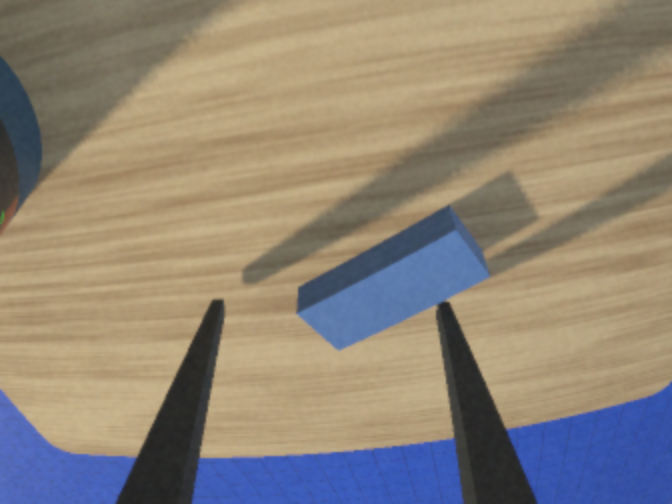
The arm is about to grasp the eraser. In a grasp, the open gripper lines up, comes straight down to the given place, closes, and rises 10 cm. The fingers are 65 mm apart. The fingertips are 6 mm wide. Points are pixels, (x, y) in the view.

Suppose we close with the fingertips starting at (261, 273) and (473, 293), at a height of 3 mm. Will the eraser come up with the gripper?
Yes.
